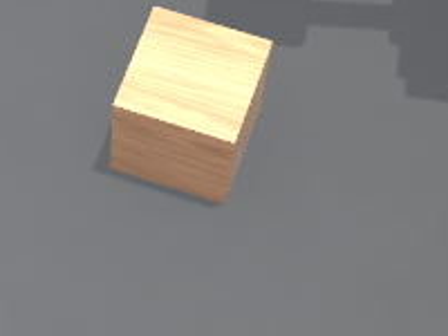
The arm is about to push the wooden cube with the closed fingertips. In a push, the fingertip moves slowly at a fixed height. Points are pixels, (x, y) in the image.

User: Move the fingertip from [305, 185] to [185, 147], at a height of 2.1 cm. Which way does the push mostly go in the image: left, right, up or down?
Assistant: left

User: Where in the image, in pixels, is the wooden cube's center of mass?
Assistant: [189, 106]

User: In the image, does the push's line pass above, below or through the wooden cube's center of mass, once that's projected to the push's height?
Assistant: Below it

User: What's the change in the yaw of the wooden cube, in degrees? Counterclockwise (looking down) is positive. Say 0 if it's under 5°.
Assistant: -31
